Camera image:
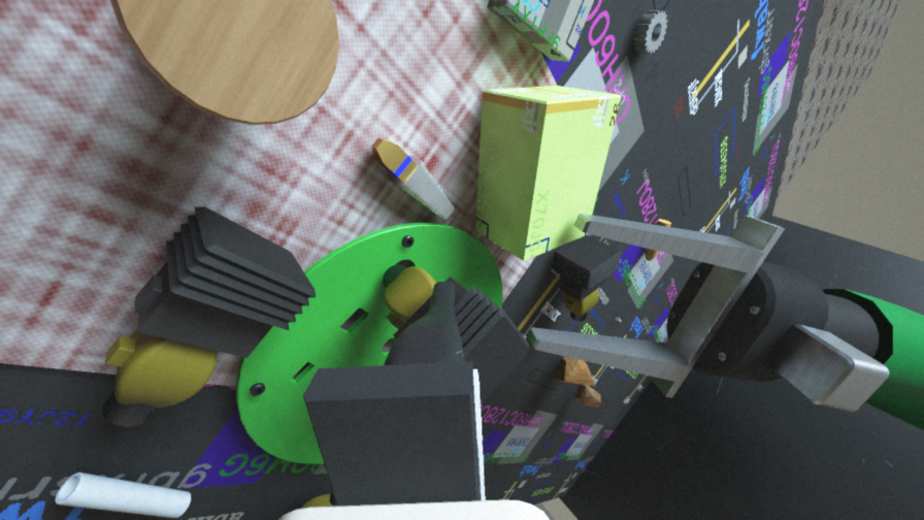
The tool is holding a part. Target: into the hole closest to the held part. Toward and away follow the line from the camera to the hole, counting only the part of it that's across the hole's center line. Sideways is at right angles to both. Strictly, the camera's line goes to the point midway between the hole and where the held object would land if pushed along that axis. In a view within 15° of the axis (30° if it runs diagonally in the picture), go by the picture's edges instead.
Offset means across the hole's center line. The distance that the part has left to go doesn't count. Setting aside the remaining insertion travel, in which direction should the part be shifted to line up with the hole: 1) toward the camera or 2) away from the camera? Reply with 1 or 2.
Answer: 2
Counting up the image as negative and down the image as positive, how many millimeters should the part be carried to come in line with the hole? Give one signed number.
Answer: -5 mm
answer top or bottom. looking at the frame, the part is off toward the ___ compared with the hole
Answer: bottom
